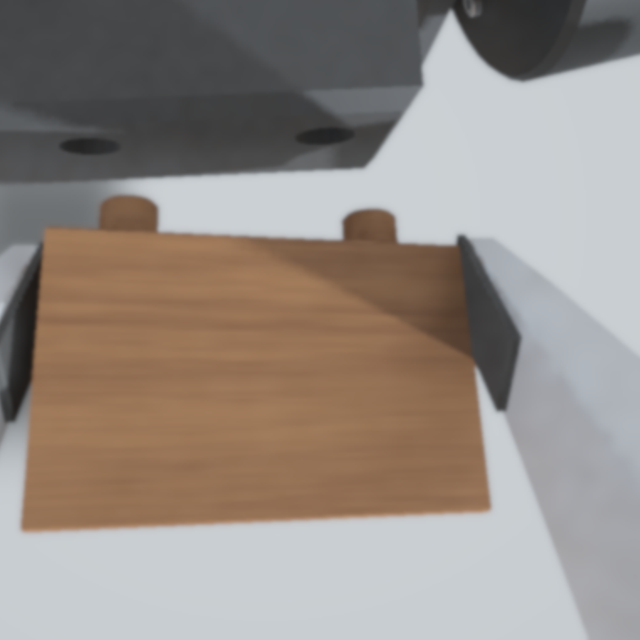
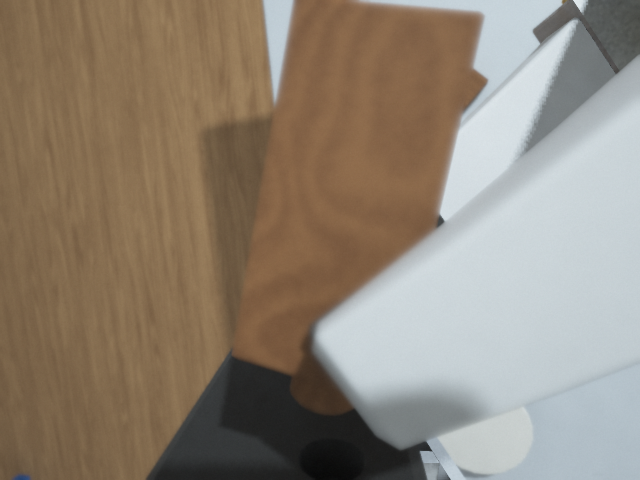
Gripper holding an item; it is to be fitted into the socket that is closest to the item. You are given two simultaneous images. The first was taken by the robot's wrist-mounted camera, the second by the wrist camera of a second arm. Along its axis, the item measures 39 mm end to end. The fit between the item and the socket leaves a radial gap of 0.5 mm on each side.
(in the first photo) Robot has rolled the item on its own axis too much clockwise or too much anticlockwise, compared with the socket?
clockwise

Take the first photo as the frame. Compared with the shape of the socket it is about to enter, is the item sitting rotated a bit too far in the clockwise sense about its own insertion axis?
Yes

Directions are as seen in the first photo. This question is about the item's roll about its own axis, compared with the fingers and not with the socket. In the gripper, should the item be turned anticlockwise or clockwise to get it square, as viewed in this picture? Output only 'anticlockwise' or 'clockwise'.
anticlockwise

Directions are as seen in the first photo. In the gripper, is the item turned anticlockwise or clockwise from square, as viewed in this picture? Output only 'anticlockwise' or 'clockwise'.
clockwise

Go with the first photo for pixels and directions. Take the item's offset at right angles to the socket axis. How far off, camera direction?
2.1 mm too close to the camera.

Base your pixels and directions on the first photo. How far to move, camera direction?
2.1 mm away from the camera.

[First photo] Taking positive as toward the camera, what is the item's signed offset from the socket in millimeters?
+2.1 mm

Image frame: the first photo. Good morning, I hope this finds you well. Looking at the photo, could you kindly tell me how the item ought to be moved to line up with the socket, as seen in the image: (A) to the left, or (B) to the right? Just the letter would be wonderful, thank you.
A

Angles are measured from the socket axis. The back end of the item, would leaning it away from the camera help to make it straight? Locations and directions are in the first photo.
Yes

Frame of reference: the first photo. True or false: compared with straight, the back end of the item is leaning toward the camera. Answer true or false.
true

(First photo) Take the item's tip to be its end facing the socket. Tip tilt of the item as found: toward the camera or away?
As found, the tip is tilted 8.8° away from the camera.

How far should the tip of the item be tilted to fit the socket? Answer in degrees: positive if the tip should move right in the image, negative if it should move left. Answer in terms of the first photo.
-2.0°

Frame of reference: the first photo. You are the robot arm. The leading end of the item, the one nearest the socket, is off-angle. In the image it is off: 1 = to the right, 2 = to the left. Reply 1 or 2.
1
